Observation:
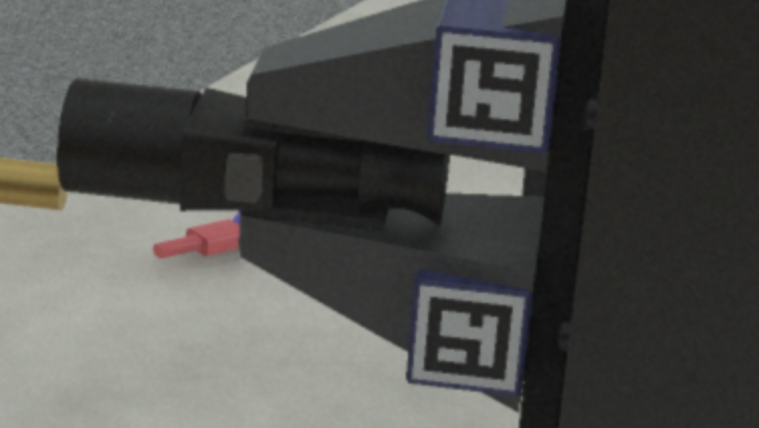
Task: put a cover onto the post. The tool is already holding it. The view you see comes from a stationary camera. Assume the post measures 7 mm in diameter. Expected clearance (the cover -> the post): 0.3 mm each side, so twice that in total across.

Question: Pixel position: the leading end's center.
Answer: (70, 134)

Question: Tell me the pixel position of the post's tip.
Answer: (63, 187)

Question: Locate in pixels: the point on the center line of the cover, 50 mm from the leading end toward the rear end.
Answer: (400, 171)

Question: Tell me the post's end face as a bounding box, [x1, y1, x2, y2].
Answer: [58, 164, 69, 210]

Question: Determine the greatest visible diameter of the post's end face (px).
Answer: 46 px

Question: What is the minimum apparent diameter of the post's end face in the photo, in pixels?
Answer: 10 px

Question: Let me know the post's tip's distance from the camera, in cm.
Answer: 36.2 cm

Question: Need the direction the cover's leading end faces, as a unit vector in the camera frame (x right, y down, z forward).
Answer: [-0.98, -0.12, 0.13]

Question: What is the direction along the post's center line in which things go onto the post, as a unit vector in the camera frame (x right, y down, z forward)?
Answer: [-0.98, -0.12, 0.13]

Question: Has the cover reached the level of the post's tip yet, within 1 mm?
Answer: yes

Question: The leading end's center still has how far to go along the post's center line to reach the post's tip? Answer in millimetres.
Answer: 1 mm

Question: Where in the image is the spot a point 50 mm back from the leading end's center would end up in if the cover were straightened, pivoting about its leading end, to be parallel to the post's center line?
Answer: (400, 171)

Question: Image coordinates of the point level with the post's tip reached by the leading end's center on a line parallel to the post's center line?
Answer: (66, 134)

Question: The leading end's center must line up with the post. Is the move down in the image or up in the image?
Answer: down

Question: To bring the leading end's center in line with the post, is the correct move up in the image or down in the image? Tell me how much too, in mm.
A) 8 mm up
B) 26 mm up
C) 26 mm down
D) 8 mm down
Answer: D
